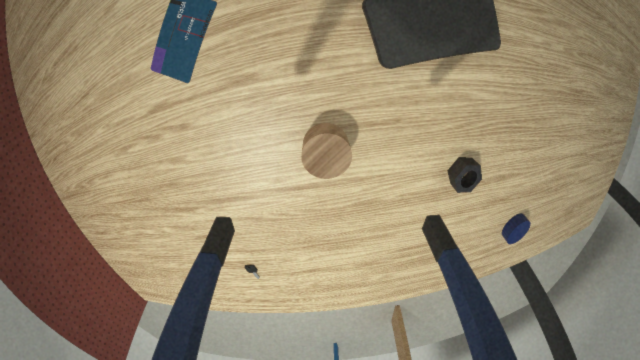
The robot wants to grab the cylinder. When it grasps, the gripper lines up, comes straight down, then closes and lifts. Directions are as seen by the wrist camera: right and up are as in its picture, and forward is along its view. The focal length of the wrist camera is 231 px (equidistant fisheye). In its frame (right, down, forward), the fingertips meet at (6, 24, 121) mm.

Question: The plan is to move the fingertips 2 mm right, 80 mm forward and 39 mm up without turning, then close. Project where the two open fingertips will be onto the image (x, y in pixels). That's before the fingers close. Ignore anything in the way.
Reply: (267, 163) and (387, 164)

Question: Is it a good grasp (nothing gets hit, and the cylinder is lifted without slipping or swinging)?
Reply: No

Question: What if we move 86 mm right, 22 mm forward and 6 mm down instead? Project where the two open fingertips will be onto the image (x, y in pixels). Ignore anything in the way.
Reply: (379, 227) and (500, 217)

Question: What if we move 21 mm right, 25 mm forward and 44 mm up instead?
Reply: (277, 149) and (434, 152)
